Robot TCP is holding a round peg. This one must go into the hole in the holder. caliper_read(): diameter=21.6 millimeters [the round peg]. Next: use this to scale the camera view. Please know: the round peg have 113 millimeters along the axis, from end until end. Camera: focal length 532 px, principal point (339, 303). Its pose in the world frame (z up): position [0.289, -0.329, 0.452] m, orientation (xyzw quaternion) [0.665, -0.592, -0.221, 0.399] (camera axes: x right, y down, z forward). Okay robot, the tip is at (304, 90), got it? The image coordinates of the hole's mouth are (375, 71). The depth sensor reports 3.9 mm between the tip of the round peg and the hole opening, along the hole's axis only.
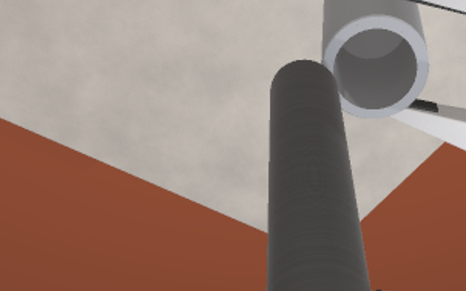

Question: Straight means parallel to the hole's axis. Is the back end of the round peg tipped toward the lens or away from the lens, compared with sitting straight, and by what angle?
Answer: Toward the lens, 3.3°
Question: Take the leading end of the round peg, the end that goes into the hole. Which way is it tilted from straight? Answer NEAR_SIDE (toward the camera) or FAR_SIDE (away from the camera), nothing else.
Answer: FAR_SIDE
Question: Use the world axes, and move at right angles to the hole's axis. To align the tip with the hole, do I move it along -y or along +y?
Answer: -y
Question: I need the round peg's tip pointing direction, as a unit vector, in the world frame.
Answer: [-0.07, -0.12, -0.99]
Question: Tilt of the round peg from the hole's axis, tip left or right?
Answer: left
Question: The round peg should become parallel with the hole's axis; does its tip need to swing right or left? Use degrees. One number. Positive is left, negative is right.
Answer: -4.4
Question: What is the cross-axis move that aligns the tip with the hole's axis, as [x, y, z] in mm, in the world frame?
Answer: [8.8, -20.7, 3.8]
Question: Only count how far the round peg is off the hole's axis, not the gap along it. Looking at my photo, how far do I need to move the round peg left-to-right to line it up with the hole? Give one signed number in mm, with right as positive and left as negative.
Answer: +22.4 mm
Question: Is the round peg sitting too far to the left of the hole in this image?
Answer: Yes
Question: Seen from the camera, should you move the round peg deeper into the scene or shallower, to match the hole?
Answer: Shallower
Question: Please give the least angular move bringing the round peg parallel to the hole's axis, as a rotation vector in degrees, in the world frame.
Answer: [-4, -4, 1]
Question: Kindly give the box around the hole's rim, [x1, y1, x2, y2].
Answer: [333, 28, 417, 109]
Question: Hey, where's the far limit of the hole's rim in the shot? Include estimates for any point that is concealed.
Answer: (373, 109)
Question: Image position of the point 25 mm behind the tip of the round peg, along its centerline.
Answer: (307, 132)
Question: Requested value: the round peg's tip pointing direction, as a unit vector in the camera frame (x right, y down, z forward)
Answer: [-0.08, -0.74, 0.66]
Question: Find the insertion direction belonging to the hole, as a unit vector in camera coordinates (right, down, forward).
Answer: [0.00, -0.78, 0.62]
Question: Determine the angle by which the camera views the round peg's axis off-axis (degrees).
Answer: 26.4
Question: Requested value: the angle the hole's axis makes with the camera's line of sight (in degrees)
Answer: 28.1
